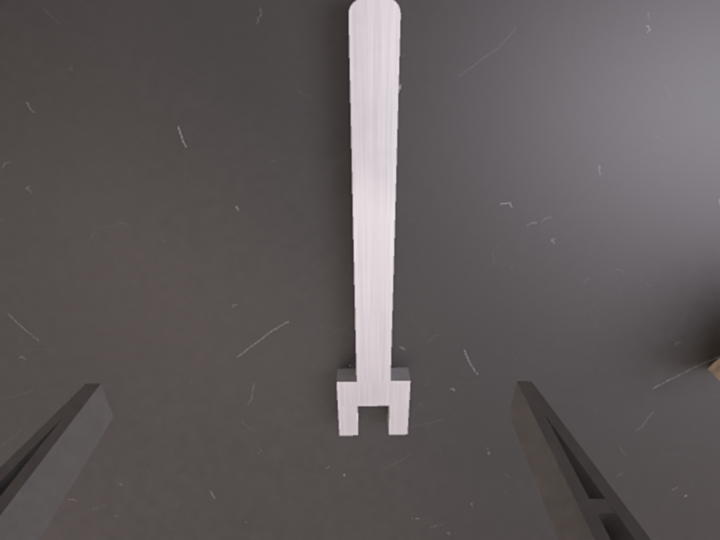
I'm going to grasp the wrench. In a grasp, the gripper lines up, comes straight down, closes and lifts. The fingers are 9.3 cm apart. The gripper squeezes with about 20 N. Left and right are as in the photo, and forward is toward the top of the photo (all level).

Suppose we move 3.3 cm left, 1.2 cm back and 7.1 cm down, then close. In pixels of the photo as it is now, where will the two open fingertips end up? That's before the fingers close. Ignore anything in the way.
(123, 285) and (363, 285)

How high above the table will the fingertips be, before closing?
0.3 cm

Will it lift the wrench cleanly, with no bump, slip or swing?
No

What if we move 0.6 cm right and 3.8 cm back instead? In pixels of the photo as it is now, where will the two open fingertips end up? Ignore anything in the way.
(169, 502) and (511, 499)

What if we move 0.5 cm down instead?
(117, 386) and (506, 383)

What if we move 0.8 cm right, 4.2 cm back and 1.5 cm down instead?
(195, 463) and (498, 461)

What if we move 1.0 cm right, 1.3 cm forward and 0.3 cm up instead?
(133, 362) and (576, 360)
